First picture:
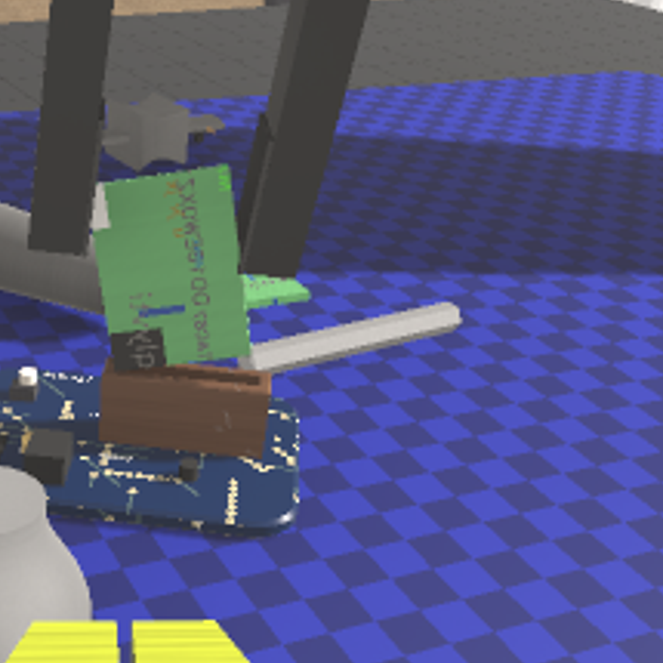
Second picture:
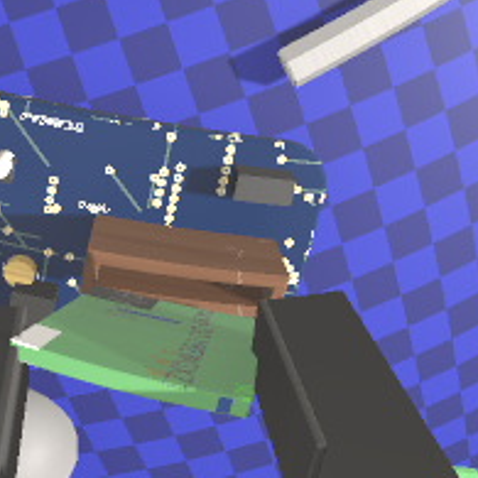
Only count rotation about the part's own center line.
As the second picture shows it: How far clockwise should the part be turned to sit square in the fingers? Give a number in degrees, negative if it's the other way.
-12

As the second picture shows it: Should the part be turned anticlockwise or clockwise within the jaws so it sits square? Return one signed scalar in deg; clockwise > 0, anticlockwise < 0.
-12

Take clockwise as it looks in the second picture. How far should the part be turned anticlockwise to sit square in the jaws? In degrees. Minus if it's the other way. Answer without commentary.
12
